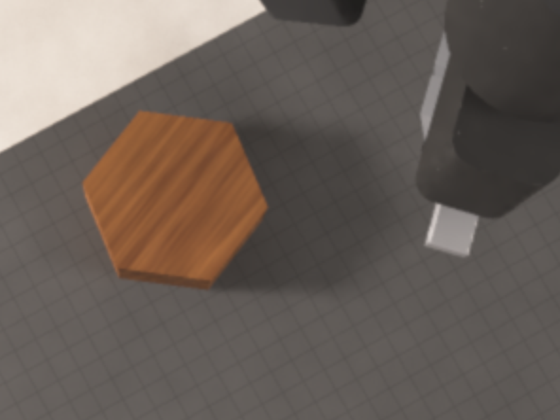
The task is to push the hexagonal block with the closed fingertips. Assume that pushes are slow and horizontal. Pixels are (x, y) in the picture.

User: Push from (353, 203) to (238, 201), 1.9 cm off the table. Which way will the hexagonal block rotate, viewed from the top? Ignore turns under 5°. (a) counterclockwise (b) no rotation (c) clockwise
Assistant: b
